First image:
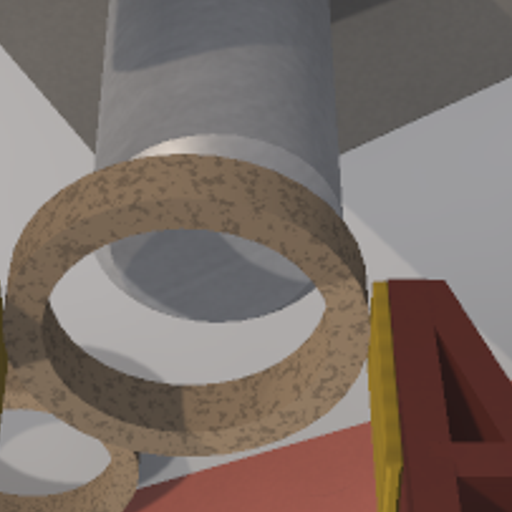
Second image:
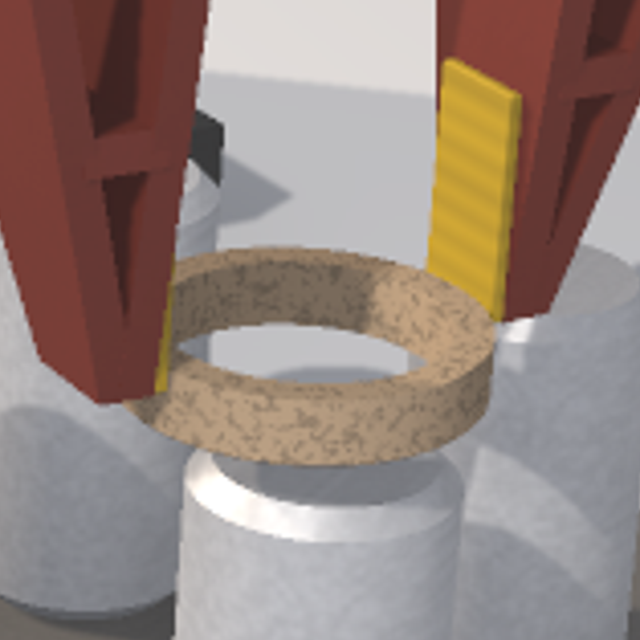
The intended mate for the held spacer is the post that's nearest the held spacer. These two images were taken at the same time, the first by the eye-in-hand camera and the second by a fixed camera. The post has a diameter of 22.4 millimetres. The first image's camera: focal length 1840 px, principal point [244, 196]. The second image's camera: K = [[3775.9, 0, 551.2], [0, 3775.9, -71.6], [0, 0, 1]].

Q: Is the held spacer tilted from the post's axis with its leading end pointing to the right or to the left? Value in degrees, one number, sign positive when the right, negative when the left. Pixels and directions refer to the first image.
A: 0

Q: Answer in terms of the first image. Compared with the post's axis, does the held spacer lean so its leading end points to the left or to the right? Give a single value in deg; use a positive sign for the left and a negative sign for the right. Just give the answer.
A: 0

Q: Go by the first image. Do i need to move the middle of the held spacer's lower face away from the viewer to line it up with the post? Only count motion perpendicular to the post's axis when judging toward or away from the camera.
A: yes

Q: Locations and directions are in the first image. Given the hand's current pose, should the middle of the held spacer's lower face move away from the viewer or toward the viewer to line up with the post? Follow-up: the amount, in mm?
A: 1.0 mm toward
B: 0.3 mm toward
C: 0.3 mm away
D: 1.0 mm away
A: D
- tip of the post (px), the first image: [216, 247]
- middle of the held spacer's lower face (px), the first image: [188, 288]
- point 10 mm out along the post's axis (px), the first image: [215, 330]
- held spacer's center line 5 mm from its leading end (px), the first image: [187, 331]
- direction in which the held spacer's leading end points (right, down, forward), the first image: [0.00, -0.66, 0.75]
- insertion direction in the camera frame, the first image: [0.00, -0.66, 0.75]
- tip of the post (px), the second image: [326, 456]
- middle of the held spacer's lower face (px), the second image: [300, 385]
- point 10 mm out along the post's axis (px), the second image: [335, 340]
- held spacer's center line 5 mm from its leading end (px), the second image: [304, 327]
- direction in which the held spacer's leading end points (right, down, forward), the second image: [-0.09, 0.95, 0.29]
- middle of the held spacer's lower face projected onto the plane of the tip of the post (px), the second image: [295, 456]
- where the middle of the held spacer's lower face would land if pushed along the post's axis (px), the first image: [189, 238]
